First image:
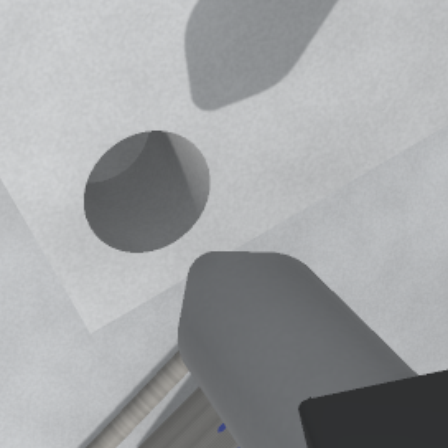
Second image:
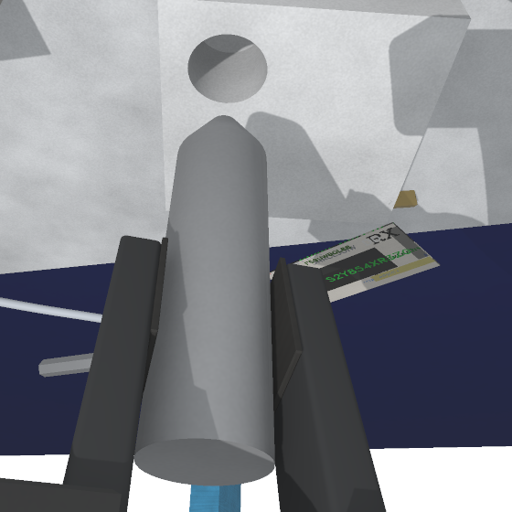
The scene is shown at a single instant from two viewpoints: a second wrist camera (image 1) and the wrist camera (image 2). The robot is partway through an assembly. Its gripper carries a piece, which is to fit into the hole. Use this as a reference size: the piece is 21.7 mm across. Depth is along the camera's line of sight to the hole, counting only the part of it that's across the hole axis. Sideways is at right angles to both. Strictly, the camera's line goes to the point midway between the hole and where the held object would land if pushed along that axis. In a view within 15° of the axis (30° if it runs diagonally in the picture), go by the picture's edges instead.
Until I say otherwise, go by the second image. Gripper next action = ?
It's lined up and straight, so push it straight in.
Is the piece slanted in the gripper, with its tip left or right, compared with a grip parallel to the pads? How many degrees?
0.0°
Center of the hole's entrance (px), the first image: [147, 193]
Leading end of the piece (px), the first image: [211, 273]
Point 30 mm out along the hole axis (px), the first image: [222, 282]
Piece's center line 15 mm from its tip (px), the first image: [258, 330]
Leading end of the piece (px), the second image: [223, 127]
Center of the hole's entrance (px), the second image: [227, 70]
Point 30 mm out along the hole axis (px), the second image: [223, 135]
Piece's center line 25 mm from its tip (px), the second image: [219, 196]
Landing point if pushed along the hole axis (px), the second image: [227, 69]
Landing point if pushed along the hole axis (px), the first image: [146, 194]
